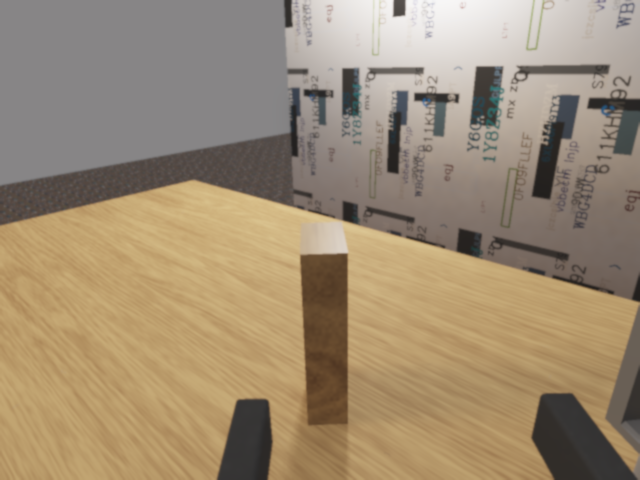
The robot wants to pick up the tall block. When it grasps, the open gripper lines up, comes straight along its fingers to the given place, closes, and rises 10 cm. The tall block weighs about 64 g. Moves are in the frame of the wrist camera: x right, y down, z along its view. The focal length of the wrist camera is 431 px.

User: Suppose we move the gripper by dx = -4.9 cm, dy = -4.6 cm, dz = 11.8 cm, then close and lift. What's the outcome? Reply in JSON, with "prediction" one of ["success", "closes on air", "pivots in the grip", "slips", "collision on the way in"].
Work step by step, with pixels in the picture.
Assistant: Open fingertips: (204, 241) and (330, 238)
Their height above the table: 10.5 cm
Way in: a finger hits the tall block at (332, 269).
Answer: {"prediction": "collision on the way in"}

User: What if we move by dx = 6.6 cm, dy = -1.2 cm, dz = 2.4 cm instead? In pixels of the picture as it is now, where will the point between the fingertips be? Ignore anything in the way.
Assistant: (599, 346)

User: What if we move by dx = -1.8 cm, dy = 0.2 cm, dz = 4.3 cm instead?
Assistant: (328, 374)
